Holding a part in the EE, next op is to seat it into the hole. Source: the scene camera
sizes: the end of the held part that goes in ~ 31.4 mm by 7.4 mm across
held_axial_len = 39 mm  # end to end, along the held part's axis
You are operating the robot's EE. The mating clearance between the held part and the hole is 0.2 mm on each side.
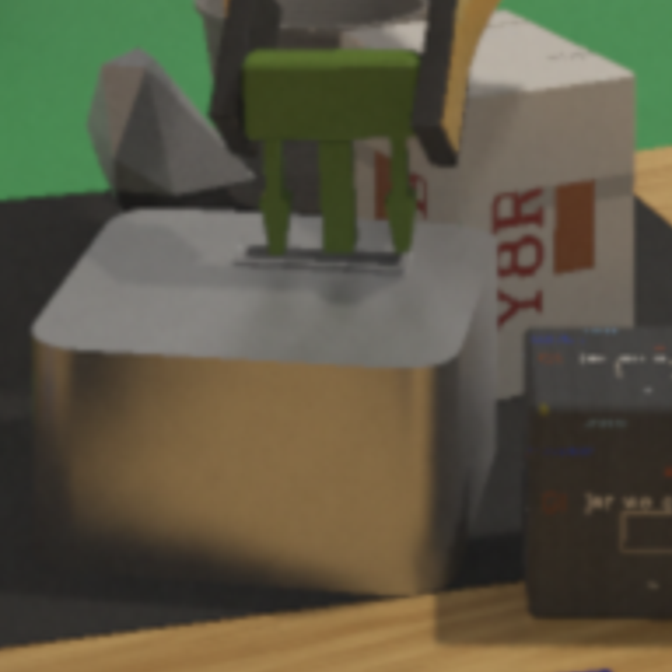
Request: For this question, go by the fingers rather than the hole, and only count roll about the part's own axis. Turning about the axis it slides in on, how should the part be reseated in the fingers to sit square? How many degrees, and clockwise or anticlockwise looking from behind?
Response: 9 degrees clockwise
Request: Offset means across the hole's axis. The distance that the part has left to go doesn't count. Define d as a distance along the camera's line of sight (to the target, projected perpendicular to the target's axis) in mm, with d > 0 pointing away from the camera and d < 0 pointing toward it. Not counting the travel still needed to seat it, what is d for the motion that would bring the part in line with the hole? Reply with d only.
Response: 5.7
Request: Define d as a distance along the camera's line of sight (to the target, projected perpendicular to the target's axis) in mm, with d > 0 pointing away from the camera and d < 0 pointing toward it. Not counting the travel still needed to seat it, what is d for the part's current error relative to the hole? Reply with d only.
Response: -5.7
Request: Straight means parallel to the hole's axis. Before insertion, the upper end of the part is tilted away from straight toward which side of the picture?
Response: Left
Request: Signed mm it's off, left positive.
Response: -3.6 mm
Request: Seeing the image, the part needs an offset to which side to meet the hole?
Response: The left
